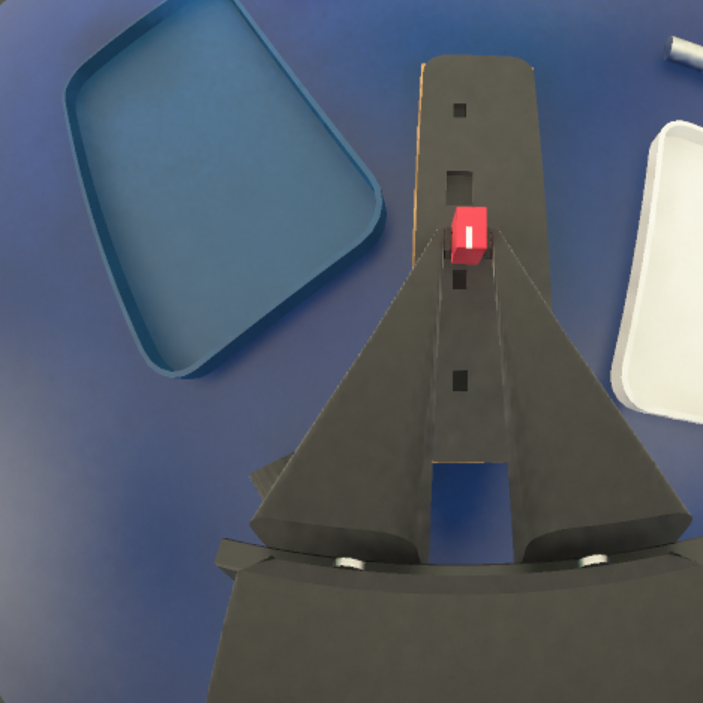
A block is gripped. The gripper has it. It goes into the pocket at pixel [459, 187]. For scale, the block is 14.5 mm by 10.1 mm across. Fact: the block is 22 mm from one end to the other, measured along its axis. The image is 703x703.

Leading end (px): (464, 245)
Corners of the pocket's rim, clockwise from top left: (446, 171), (472, 171), (473, 205), (446, 205)
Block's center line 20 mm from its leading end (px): (471, 229)
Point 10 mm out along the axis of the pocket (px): (460, 176)
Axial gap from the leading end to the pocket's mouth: 2 mm
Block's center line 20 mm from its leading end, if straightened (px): (465, 228)
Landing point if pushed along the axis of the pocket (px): (463, 247)
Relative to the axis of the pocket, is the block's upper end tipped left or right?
Right
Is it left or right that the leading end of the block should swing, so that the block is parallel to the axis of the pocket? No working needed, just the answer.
Right
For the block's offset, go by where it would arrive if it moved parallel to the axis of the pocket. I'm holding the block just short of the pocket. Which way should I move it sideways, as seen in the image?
Left.
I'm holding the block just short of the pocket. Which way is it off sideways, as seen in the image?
Right.
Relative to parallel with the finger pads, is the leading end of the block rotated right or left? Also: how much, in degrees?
Left, 7°
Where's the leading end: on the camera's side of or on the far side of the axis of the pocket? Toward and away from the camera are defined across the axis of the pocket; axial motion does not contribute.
Camera's side
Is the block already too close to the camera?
Yes
